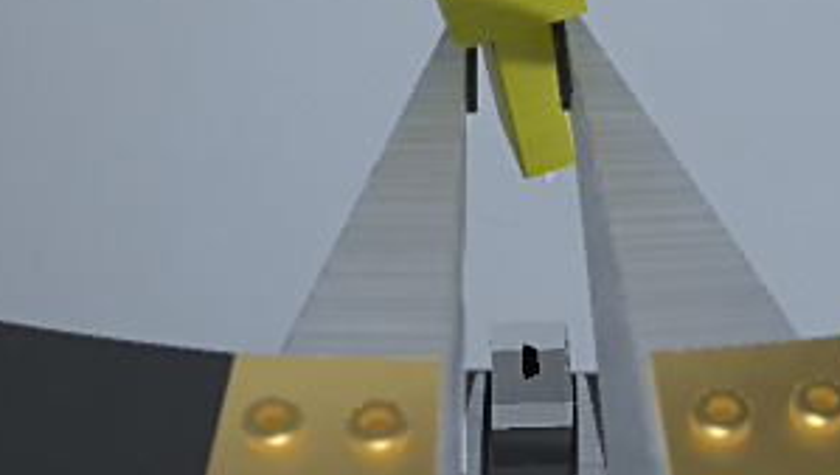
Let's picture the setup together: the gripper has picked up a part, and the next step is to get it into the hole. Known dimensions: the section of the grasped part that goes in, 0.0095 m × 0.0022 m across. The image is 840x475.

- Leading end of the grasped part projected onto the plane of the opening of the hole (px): (539, 388)
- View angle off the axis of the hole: 42 deg
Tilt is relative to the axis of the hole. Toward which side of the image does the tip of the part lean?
Right
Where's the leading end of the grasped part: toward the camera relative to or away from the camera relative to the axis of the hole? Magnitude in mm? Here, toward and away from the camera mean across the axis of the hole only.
Toward, 8.0 mm
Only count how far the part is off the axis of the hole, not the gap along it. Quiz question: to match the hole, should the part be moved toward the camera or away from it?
Away from it
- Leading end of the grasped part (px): (545, 170)
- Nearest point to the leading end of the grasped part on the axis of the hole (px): (534, 143)
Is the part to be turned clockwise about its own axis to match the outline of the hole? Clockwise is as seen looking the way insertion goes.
Yes
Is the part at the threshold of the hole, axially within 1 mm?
No
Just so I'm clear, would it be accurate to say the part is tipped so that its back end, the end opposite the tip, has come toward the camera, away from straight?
Yes
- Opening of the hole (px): (530, 361)
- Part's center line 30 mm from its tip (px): (512, 28)
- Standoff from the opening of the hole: 59.6 mm
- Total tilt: 11 deg
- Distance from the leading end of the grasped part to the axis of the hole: 8.2 mm
